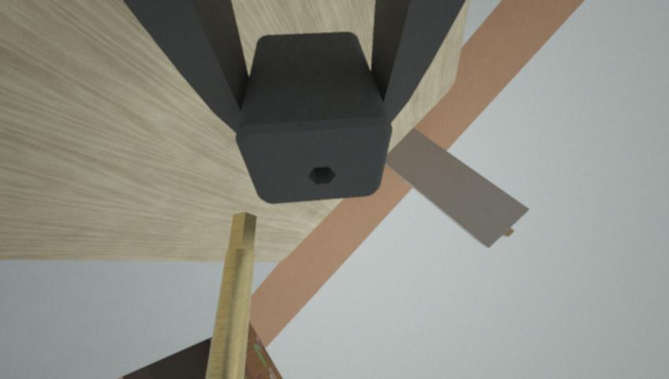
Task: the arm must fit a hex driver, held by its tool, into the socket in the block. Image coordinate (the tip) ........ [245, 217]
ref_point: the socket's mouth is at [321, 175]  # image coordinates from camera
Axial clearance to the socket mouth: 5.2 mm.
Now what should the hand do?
Swing the hex driver's back end 3° towards the camera, pivoting on its tip. Roll it 11° clockwise, as seen from its back end. Shift the hex driver 1.9 cm right and 1.1 cm towards the camera. Then guide it straight in.
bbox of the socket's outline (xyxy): [308, 166, 335, 184]
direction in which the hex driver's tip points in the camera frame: [-0.10, -0.81, 0.58]
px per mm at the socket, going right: 3.9
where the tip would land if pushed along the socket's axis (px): [247, 200]
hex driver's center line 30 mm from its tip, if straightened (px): [225, 355]
